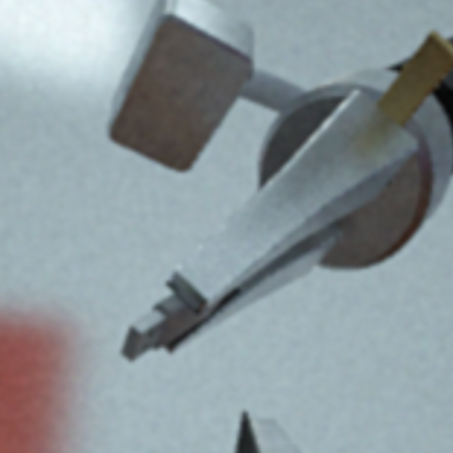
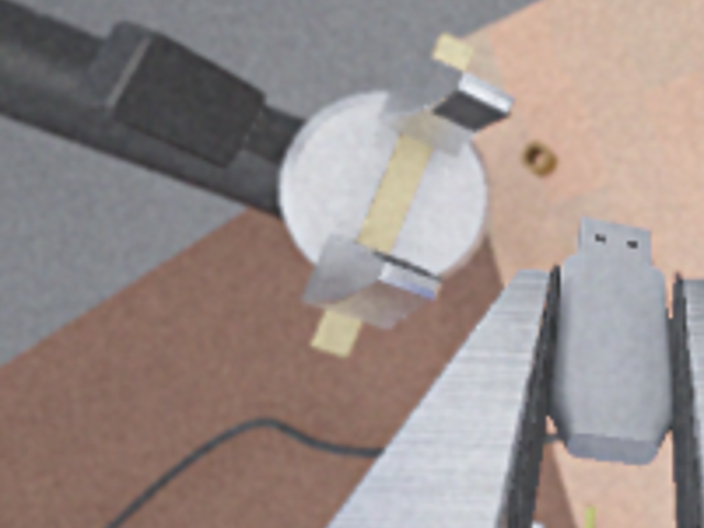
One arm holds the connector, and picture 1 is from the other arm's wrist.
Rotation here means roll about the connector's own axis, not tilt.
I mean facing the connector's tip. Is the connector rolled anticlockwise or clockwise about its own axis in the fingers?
Anticlockwise
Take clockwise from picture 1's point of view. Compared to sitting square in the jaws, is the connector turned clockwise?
No
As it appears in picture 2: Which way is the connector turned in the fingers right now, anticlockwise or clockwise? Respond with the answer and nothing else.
Clockwise
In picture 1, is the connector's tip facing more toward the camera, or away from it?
Toward
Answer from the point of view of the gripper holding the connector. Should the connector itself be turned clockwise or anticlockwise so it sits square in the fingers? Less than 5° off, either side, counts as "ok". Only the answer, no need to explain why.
Anticlockwise
